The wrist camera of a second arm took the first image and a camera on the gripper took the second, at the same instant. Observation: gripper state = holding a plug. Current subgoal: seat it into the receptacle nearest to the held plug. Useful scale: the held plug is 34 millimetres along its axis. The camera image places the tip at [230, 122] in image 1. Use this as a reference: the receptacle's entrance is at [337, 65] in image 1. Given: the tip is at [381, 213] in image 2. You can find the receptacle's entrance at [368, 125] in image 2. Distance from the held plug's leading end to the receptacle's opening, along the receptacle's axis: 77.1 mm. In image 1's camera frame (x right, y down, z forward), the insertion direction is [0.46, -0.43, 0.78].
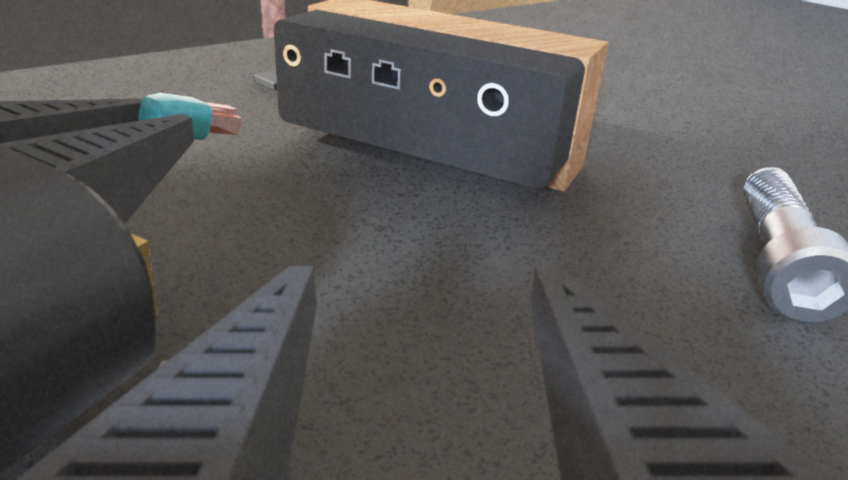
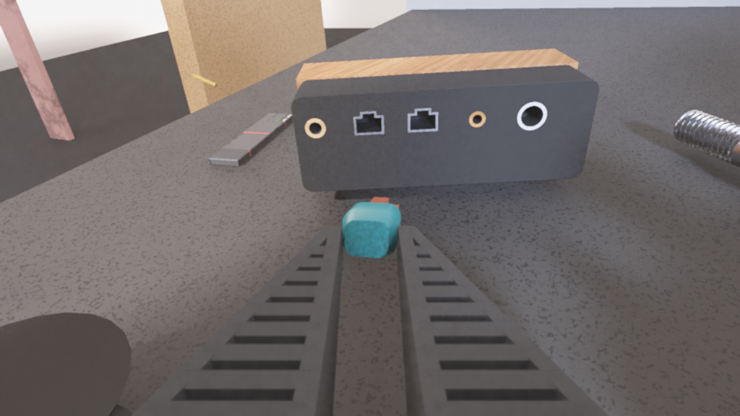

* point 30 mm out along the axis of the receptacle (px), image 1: [298, 81]
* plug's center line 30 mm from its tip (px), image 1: [160, 114]
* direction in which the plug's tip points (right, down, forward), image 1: [0.51, -0.07, 0.86]
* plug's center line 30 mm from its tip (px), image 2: [368, 235]
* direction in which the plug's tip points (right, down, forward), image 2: [0.14, -0.18, 0.97]
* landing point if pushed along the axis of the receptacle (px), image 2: [377, 130]
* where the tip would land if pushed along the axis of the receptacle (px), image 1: [344, 72]

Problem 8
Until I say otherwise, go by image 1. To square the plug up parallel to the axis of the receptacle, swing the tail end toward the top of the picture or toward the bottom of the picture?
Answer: down

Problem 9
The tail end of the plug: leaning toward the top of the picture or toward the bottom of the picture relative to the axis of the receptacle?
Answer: up

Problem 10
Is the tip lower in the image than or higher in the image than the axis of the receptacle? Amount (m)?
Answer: lower, 0.0042 m

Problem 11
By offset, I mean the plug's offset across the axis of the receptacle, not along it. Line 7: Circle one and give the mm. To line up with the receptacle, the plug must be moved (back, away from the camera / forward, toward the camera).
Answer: Back, away from the camera, 2.3 mm

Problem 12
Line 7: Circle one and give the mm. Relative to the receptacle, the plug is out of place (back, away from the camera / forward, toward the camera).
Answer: Forward, toward the camera, 2.3 mm
